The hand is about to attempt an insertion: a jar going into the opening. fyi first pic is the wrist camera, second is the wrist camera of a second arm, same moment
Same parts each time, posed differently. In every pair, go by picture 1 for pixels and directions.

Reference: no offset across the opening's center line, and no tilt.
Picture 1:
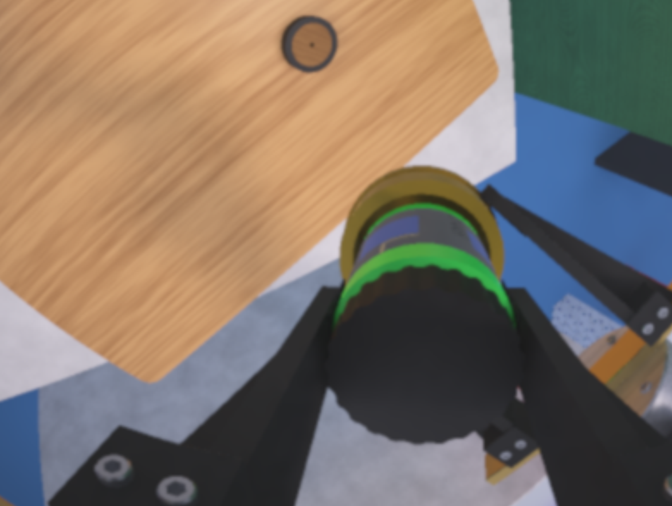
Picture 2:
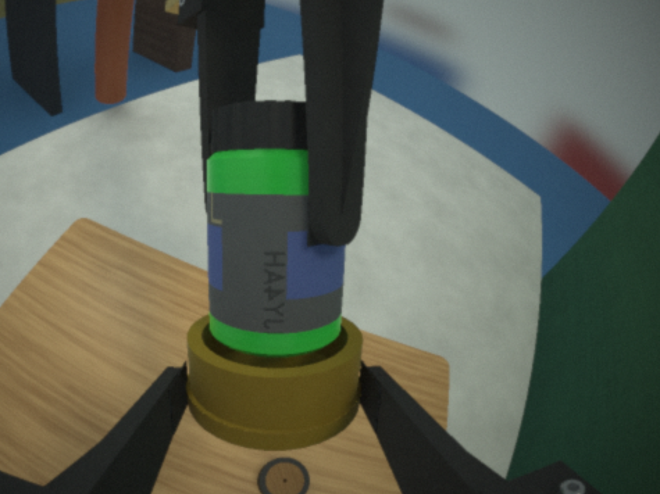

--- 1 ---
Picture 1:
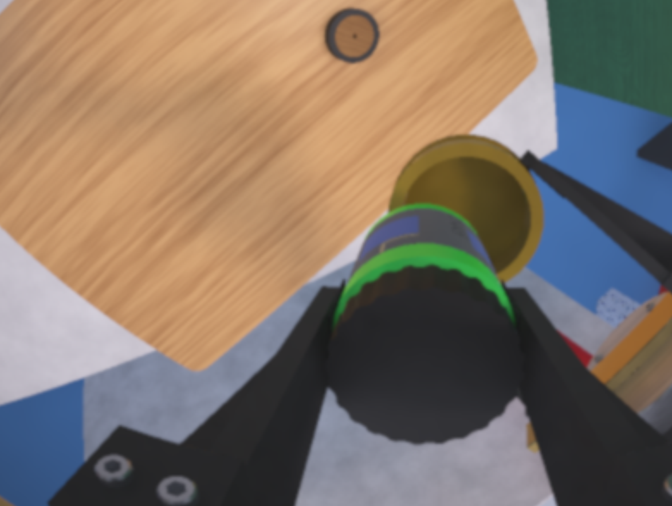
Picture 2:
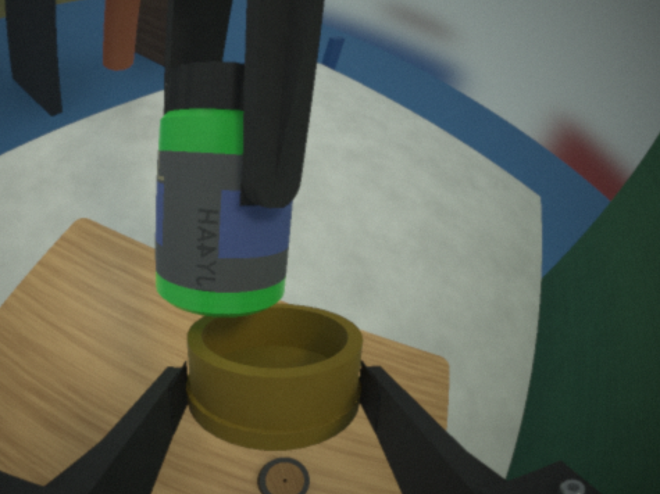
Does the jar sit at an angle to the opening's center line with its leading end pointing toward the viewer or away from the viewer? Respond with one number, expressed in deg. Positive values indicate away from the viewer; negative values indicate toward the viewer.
+1

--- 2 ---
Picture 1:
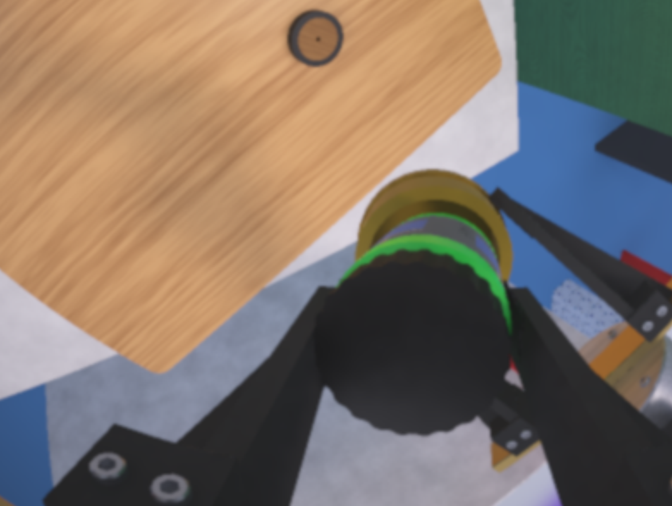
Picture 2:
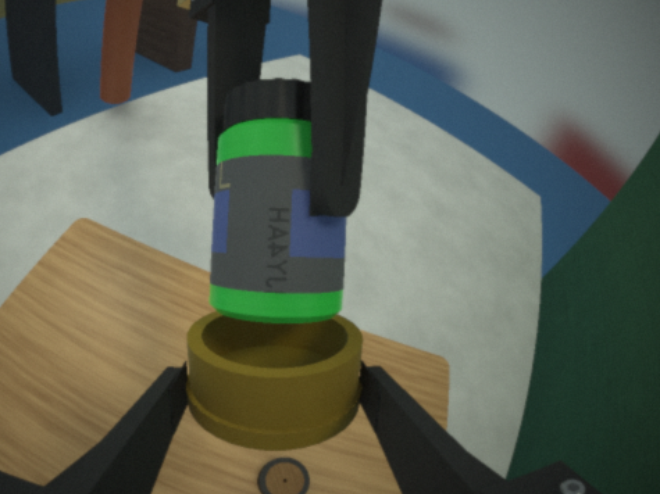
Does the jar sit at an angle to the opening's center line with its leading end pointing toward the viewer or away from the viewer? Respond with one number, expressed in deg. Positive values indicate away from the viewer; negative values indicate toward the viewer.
+10
